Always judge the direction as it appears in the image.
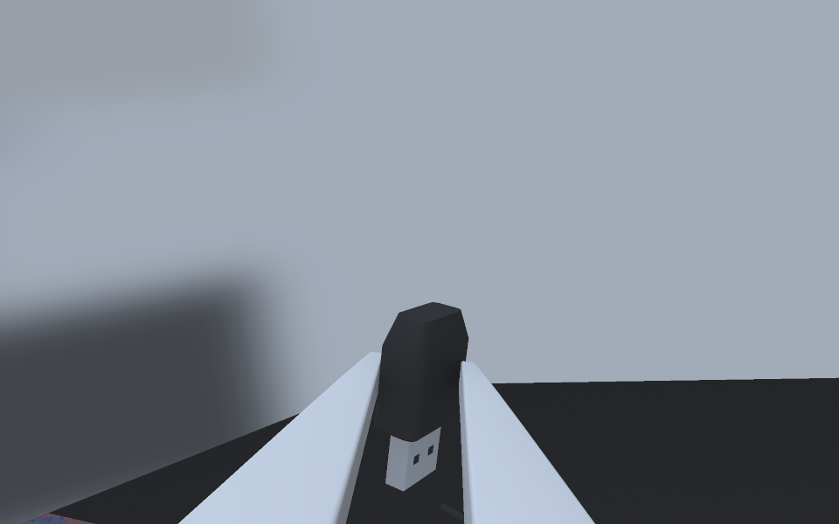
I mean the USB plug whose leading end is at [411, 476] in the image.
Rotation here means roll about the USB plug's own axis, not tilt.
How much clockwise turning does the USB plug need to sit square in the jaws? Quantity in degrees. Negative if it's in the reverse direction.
-31
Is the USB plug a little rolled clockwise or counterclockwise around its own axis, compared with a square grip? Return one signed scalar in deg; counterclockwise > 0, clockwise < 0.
-31
